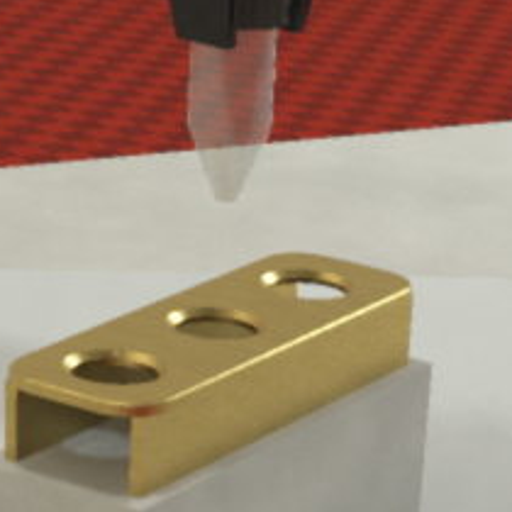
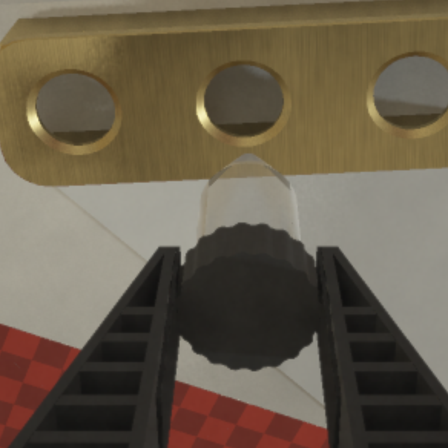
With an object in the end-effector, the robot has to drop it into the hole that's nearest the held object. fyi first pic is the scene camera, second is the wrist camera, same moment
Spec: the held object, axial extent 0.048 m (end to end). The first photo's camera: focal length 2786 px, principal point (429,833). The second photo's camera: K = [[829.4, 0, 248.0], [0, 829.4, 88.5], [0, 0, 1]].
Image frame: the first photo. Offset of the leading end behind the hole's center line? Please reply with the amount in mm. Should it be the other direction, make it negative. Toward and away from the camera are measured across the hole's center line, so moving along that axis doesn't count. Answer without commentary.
+1
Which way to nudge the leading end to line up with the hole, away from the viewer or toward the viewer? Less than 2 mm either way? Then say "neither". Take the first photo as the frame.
neither
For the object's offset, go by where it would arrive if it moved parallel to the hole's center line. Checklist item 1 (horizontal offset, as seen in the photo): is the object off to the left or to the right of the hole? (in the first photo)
Right
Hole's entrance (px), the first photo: (216,323)
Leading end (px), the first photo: (225,199)
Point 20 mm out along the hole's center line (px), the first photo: (220,238)
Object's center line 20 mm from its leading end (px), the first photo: (230,110)
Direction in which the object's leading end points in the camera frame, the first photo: [-0.08, 0.88, 0.47]
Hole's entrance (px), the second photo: (243,104)
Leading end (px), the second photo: (248,162)
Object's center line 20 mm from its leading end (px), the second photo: (248,215)
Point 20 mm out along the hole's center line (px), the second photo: (243,143)
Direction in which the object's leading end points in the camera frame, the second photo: [0.00, -0.41, 0.91]
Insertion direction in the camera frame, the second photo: [0.00, -0.41, 0.91]
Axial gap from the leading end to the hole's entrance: 29 mm
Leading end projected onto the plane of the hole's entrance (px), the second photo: (248,104)
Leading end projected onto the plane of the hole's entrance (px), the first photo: (219,322)
